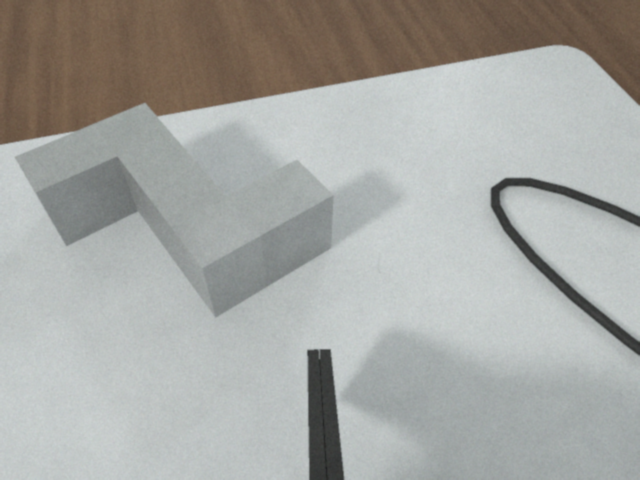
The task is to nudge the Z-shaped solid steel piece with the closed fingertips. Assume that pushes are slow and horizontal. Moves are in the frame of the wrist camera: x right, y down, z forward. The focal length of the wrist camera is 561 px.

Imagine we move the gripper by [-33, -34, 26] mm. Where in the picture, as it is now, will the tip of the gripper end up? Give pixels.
[212, 249]

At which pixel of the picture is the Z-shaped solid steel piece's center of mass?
[178, 204]

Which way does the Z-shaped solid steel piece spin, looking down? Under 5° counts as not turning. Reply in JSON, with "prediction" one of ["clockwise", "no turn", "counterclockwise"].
{"prediction": "no turn"}

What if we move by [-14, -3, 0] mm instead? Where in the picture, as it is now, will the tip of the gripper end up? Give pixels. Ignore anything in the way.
[266, 367]
